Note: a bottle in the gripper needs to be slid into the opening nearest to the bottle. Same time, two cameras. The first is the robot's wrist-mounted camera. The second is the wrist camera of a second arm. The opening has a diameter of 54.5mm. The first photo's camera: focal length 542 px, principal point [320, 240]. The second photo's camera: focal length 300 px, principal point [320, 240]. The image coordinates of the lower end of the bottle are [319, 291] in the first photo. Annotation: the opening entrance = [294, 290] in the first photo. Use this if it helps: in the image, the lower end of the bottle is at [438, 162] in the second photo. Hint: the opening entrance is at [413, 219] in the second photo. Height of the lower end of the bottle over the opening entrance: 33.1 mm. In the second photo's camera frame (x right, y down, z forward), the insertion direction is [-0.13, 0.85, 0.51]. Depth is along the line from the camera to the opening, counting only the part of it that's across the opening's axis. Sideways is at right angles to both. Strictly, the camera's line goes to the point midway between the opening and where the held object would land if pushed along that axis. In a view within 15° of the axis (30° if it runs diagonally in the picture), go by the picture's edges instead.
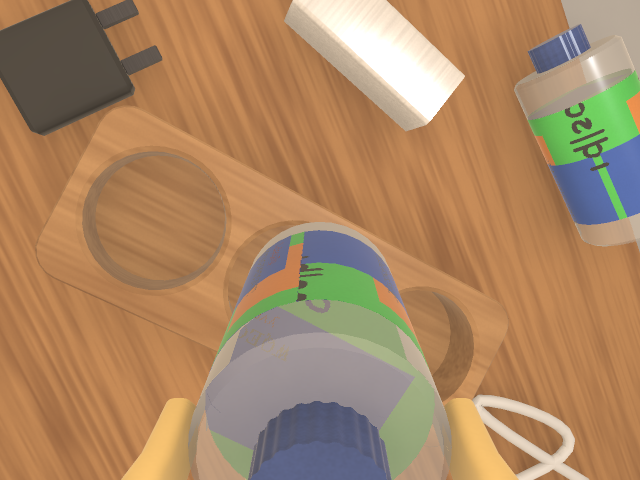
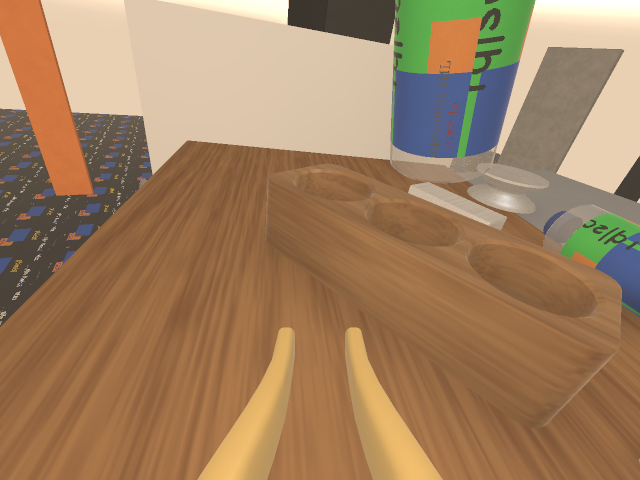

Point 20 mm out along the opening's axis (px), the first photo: [302, 300]
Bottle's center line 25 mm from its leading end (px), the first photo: [319, 319]
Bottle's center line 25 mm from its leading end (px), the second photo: [445, 114]
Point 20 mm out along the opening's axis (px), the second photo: [423, 186]
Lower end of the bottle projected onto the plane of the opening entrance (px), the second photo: [420, 216]
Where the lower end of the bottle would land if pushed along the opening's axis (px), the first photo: [304, 277]
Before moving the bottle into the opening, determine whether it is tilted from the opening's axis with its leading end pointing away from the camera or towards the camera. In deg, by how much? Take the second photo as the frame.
12 degrees away
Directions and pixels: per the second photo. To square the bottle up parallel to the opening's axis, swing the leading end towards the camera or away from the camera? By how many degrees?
12 degrees towards
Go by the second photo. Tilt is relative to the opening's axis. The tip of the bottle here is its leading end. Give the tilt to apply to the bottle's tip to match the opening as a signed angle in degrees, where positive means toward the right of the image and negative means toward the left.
-10°
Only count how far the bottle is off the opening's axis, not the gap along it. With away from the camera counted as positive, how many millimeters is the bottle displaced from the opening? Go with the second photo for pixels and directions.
6.1 mm
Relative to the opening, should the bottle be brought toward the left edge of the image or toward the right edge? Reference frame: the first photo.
It should be brought toward the left edge.
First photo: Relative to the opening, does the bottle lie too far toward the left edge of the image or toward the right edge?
It lies too far toward the right edge.
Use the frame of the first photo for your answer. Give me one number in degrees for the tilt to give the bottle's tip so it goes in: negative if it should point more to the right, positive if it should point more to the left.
+11°
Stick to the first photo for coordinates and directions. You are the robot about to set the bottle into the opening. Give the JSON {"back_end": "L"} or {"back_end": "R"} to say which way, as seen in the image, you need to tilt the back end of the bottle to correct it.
{"back_end": "R"}
